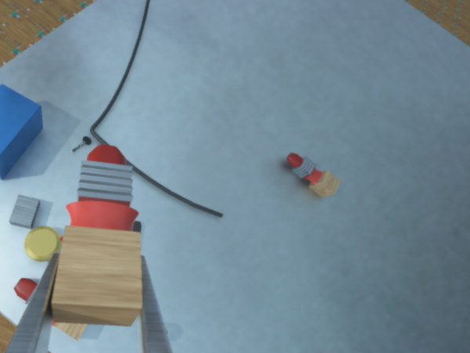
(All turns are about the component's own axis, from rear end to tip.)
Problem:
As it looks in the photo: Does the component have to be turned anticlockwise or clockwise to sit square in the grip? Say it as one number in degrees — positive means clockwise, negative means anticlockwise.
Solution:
-6.7
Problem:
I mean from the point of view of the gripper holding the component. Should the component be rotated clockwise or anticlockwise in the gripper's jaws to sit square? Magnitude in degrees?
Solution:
Anticlockwise, 6.7 degrees
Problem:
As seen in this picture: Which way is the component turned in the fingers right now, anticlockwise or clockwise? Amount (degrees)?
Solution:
Clockwise, 6.7 degrees
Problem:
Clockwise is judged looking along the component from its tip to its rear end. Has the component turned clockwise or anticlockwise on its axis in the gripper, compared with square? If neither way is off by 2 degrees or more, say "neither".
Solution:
Anticlockwise
